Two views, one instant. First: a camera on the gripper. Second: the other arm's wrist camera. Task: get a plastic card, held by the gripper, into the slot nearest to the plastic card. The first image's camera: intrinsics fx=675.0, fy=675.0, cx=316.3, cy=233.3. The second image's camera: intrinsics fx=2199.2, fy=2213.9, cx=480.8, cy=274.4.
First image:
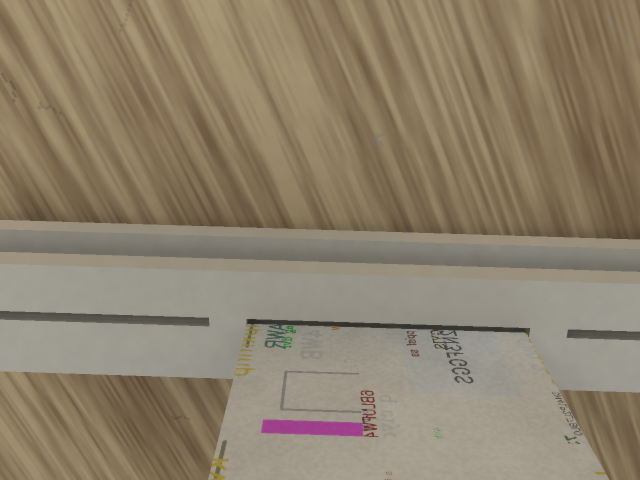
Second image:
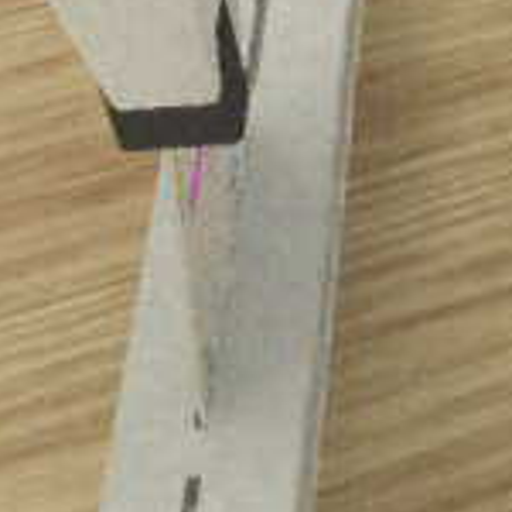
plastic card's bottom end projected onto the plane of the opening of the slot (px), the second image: (226, 267)
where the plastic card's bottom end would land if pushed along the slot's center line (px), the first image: (386, 329)
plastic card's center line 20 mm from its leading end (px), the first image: (395, 386)
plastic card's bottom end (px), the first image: (386, 329)
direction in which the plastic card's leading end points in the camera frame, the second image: [-0.01, 0.67, 0.74]
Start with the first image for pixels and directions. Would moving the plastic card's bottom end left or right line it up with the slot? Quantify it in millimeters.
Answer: 0.4 mm right
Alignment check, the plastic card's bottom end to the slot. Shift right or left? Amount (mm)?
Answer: 0.4 mm right
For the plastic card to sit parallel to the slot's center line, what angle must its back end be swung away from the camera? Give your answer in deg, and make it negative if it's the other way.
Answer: 0
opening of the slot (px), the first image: (387, 327)
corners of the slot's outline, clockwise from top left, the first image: (248, 318), (527, 328), (526, 336), (248, 327)
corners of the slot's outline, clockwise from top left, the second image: (237, 125), (251, 125), (208, 425), (193, 425)
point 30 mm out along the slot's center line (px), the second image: (205, 102)
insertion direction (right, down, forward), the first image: [0.02, -0.34, 0.94]
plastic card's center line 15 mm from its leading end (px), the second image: (217, 188)
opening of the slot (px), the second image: (224, 266)
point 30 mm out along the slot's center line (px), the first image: (403, 420)
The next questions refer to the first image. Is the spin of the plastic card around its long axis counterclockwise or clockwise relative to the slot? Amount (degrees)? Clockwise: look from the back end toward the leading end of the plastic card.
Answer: 0°
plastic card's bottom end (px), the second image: (226, 267)
